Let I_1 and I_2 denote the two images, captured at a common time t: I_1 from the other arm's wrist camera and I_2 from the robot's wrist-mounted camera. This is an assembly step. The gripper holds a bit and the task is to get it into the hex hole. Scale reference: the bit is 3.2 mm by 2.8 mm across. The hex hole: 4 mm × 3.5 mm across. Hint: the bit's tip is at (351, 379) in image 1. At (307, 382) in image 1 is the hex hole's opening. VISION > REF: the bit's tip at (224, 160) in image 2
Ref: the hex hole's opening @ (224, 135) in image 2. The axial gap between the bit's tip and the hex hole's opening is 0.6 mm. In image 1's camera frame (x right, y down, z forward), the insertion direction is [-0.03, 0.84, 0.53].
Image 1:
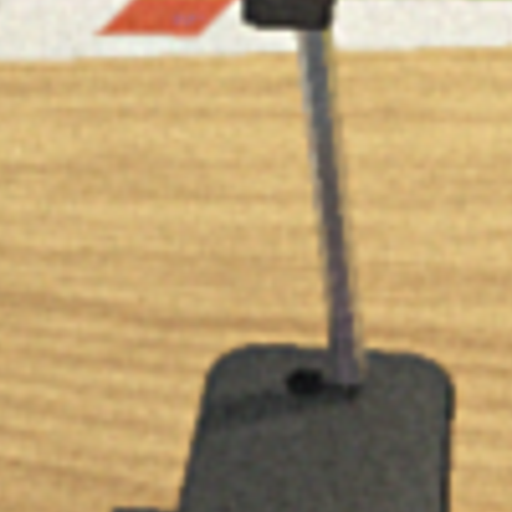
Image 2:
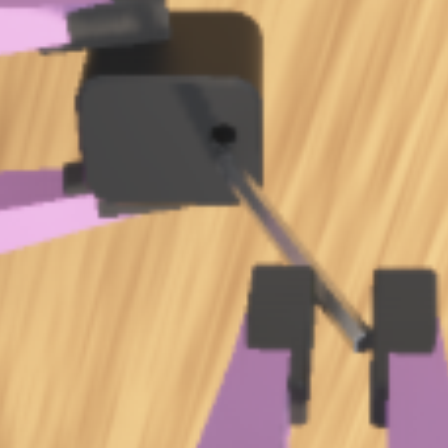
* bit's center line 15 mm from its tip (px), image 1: (333, 220)
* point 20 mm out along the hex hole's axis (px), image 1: (302, 206)
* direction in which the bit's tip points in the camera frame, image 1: [0.09, 0.98, 0.20]
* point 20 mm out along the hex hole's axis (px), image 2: (220, 222)
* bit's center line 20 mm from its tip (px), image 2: (274, 227)
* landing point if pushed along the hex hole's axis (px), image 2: (224, 158)
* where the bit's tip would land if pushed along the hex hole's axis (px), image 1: (351, 384)
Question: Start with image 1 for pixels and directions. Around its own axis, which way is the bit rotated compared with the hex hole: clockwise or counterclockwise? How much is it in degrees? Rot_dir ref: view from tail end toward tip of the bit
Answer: Unclear from this view: probably between 30° clockwise and 12° counterclockwise. I'd look again from closer, or from another side.
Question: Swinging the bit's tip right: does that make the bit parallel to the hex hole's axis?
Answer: no
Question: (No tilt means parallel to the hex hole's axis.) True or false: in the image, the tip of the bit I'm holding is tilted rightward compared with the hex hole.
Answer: True
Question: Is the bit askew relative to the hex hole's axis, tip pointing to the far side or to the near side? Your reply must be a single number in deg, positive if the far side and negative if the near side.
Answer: -21
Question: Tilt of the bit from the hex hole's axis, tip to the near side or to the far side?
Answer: near side
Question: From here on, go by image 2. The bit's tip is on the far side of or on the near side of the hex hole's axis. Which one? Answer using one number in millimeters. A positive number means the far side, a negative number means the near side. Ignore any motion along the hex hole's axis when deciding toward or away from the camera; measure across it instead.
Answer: 3.9
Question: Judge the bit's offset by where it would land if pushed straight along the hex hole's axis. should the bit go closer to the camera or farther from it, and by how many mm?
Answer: closer to the camera, 3.9 mm
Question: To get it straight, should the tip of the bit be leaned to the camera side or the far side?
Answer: Lean it 9° to the camera side.
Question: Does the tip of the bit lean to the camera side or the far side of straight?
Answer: It leans to the far side, by 9°.
